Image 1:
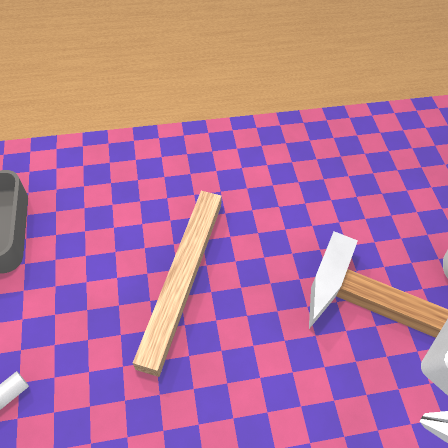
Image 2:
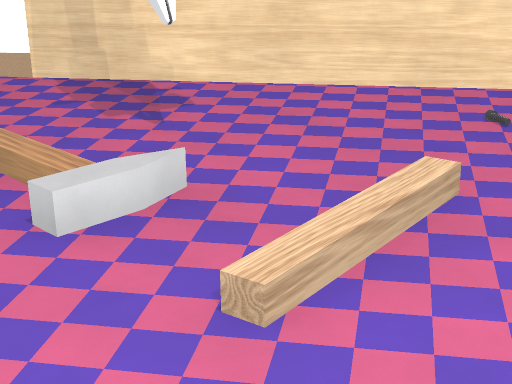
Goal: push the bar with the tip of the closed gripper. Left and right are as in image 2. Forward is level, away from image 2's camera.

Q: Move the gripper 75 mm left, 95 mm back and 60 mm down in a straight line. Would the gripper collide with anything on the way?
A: No.
